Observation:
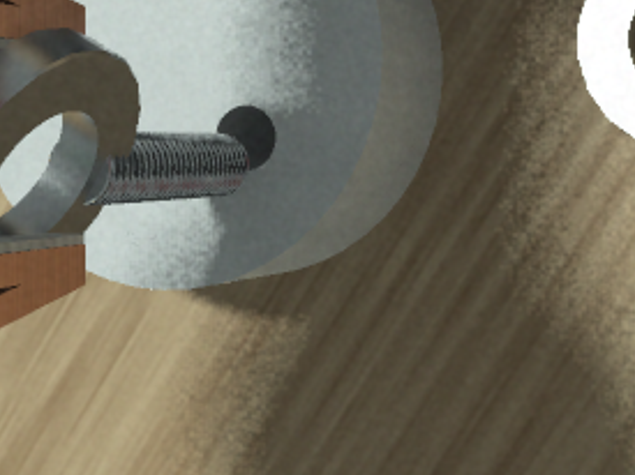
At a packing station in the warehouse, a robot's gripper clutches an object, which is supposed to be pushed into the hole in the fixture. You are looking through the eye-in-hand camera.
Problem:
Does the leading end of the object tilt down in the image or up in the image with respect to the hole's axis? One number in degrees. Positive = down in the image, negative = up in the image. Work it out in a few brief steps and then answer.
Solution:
Leading end at (222, 164)
30 mm back along its center line: (89, 168)
If it were straight, that would be at (97, 163)
The difference has a component of 5.2 px down in the image
At about 9.5 px/mm, that's 5.2 / 9.5 = 0.5 mm
Its rear end leans asin(0.5 / 30) = 1° that way, so its leading end points up in the image
Answer: -1
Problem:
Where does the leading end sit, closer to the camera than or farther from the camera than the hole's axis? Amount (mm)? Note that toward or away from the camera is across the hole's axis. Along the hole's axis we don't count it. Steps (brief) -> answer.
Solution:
Leading end at (222, 164), hole at (245, 137)
Gap along the axis ≈ 1.0 mm
Pushed straight in, it lands at (225, 164)
Its miss has a component of 18.8 px farther from the camera
Scale that way ≈ 7.23 px/mm
Offset = 18.8 / 7.23 = 2.6 mm
Answer: farther, 2.6 mm
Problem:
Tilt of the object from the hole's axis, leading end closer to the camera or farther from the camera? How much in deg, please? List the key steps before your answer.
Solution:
If it were straight, the object would be seen about 26° from end-on
It's seen about 27° from end-on
Its rear end leans 27 - 26 = 1° farther from the camera, so its leading end points closer to the camera
Answer: closer, 1°
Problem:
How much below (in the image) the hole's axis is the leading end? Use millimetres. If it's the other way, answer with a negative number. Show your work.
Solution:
Leading end at (222, 164), hole at (245, 137)
Gap along the axis ≈ 1.0 mm
Pushed straight in, it lands at (225, 164)
Its miss has a component of 27.5 px down in the image
Scale that way ≈ 7.93 px/mm
Offset = 27.5 / 7.93 = 3.5 mm
Answer: 3.5
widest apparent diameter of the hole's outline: 66 px
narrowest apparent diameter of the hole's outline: 60 px
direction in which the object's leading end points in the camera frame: [0.35, 0.00, 0.94]
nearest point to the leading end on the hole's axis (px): (242, 137)
